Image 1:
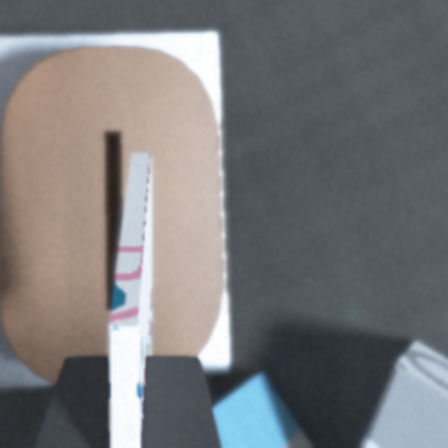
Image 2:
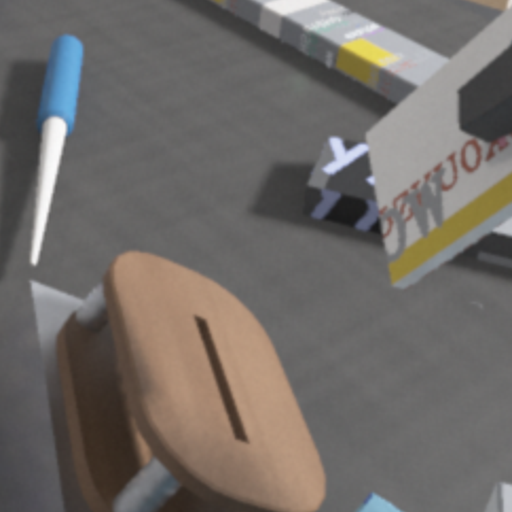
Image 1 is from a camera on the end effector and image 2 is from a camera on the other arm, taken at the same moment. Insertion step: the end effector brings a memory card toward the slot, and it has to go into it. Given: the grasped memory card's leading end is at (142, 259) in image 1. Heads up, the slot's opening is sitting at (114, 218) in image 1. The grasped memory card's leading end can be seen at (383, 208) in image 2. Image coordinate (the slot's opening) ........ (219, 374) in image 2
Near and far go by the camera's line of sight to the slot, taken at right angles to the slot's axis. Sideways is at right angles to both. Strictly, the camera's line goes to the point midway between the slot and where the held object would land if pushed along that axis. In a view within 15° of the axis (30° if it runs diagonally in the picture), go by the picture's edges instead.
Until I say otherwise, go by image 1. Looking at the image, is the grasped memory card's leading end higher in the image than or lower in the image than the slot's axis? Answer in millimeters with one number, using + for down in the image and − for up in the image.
1
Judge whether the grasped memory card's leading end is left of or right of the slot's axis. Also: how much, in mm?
Right, 1 mm
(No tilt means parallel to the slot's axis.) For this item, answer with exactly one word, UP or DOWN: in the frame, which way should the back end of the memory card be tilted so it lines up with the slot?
UP
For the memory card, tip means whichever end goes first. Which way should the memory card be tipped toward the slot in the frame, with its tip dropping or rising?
dropping
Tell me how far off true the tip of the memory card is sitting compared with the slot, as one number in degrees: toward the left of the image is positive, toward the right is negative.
-7°
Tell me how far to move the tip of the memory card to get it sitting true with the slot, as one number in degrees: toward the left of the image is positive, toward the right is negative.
7°
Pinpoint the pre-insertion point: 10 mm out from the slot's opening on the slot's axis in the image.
(118, 226)
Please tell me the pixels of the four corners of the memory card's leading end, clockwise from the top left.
(131, 152), (151, 152), (152, 362), (132, 362)
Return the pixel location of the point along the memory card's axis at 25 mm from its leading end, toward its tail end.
(129, 416)
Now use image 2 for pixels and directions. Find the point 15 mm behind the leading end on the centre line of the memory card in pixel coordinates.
(466, 143)
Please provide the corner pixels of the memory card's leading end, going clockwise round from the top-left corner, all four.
(364, 134), (376, 139), (404, 290), (391, 286)
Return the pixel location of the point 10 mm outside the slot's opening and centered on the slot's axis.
(262, 327)
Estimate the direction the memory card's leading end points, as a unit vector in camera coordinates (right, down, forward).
[-0.52, 0.52, 0.68]
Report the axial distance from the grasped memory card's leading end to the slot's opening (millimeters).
34 mm
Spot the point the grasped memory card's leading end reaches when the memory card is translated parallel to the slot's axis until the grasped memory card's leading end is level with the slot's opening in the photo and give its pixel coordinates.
(225, 381)
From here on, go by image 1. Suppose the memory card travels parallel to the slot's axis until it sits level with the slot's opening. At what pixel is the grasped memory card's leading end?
(120, 225)
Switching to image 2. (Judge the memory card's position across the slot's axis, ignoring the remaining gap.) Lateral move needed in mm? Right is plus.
-1 mm
